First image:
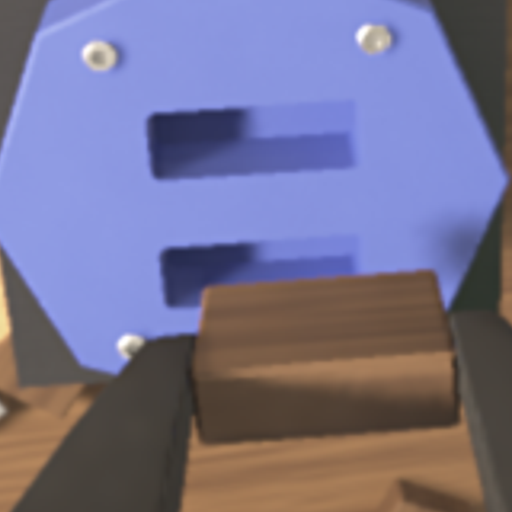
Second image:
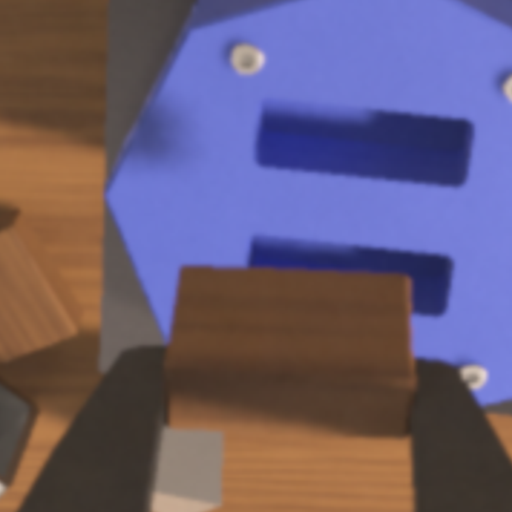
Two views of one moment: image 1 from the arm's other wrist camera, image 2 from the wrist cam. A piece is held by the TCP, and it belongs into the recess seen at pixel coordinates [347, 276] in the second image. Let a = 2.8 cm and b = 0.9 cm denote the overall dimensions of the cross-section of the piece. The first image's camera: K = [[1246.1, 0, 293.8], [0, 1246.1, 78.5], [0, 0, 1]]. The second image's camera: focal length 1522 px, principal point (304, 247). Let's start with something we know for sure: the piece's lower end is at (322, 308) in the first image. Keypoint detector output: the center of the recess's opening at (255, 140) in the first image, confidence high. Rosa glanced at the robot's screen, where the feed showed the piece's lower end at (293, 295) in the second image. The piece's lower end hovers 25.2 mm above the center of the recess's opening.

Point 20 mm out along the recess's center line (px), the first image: (259, 212)
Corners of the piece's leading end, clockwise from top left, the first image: (209, 288), (430, 271), (434, 328), (216, 345)
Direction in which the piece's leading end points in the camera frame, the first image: [0.00, -0.29, 0.96]
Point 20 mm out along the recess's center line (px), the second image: (341, 352)
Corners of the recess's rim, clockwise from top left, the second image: (246, 233), (456, 255), (446, 318), (241, 296)
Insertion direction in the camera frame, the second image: [0.07, -0.48, 0.87]
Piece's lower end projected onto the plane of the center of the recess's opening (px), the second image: (306, 202)
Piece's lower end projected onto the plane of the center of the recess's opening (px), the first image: (309, 208)

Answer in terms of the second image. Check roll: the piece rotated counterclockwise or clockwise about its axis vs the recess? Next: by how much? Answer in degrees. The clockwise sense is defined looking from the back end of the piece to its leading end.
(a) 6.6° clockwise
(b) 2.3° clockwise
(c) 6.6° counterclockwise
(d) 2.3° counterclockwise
d

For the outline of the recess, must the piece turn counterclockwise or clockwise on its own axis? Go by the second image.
Clockwise

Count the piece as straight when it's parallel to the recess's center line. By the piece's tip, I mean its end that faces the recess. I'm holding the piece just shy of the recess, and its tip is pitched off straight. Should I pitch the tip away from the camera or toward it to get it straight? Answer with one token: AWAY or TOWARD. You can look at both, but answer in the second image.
AWAY

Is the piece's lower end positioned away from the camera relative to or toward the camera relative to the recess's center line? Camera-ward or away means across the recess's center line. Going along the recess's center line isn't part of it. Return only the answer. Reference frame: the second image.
Toward

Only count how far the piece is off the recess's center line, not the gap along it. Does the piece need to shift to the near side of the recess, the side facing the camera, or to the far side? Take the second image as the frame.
far

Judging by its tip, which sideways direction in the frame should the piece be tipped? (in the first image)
Left

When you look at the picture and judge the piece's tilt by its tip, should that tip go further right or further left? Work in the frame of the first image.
The tip should go further left.

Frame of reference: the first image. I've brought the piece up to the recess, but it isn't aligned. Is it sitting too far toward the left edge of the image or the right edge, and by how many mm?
The right edge, 6.4 mm
